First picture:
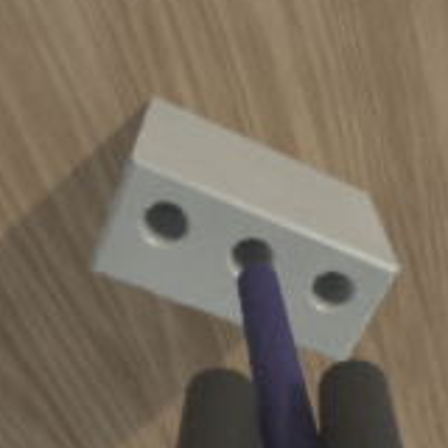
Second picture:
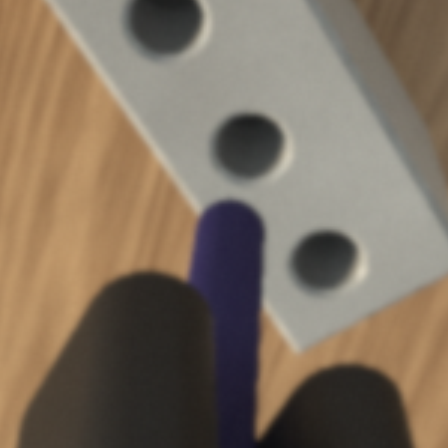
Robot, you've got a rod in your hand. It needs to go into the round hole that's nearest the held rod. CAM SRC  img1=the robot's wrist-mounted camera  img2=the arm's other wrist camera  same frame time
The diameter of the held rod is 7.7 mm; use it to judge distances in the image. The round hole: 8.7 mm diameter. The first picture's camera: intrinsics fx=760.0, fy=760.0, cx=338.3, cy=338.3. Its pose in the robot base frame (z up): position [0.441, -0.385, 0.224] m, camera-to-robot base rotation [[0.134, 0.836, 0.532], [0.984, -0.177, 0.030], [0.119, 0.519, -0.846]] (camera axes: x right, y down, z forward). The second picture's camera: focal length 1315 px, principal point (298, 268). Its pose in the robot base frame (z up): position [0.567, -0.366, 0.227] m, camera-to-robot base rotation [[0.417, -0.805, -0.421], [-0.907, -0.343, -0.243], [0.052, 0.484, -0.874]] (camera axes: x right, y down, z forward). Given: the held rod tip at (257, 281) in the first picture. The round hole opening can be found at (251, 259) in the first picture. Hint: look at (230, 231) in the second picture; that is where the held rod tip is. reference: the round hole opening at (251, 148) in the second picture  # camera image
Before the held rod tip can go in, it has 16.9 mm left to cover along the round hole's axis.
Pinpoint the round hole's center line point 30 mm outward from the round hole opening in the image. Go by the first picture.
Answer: (255, 334)
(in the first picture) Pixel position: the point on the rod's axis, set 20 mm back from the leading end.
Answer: (269, 338)
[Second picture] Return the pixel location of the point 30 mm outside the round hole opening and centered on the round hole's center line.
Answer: (257, 268)
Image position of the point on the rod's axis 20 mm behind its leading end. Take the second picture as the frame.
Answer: (221, 315)
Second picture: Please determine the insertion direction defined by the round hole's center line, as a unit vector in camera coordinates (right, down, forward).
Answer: [-0.05, -0.48, 0.87]
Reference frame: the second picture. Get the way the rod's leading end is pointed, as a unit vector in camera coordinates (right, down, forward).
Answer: [-0.01, -0.44, 0.90]
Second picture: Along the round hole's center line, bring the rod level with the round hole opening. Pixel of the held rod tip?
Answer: (229, 167)
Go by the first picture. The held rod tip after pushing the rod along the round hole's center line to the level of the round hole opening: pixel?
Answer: (255, 243)
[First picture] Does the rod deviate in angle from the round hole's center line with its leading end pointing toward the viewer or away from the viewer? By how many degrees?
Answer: 1° toward
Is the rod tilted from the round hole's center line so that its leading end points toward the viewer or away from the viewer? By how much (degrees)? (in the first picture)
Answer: 1° toward
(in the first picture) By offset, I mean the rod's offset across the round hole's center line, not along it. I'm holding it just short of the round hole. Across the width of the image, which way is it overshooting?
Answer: To the right.
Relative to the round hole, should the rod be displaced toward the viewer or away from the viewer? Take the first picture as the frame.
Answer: Away from the viewer
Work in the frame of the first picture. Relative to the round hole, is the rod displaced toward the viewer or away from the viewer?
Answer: Toward the viewer
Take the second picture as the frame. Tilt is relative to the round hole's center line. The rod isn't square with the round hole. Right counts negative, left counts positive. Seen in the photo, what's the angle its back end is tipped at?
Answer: 3°
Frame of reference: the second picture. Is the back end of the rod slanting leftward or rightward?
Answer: It slants leftward.
